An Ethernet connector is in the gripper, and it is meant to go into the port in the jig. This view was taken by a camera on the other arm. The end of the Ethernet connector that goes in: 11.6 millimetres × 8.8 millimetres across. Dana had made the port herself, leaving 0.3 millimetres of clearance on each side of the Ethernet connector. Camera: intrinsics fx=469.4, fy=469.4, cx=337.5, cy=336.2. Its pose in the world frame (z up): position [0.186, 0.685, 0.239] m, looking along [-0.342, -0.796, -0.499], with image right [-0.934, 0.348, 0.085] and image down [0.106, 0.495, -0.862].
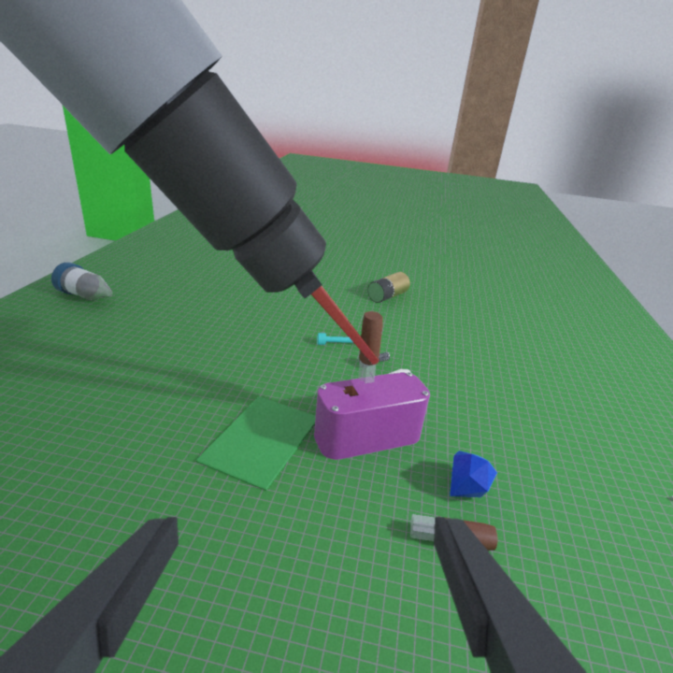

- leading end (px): [366, 378]
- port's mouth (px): [351, 391]
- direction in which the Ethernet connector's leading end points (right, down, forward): [-0.06, 0.89, 0.45]
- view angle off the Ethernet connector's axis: 58°
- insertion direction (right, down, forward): [-0.09, 0.86, 0.50]
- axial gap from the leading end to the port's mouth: 8.8 mm
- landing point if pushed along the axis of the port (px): [365, 388]
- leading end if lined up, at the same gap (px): [352, 380]
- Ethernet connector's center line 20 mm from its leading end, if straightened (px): [370, 354]

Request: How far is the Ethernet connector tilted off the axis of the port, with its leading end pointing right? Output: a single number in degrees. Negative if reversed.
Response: 2

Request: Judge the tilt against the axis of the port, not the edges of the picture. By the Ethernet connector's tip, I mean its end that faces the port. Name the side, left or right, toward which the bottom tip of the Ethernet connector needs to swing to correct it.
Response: left

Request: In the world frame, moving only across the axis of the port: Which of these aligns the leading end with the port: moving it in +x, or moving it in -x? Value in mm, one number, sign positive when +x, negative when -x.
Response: 10.8

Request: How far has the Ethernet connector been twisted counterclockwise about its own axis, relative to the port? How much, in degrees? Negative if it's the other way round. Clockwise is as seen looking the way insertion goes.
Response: -4

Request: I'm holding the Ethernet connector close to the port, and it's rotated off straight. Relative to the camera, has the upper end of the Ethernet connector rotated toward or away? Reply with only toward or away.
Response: away

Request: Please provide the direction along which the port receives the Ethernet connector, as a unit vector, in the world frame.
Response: [0.00, 0.00, -1.00]

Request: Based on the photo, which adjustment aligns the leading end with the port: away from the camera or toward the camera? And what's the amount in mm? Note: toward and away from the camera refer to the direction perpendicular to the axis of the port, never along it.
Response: 5.0 mm toward

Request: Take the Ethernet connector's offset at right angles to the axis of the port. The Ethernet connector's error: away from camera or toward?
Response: Away from the camera.

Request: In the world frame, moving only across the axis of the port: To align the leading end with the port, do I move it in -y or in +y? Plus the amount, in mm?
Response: 0.1 mm +y

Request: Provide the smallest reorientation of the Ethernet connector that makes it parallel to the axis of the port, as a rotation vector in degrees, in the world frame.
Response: [-4, 0, 0]
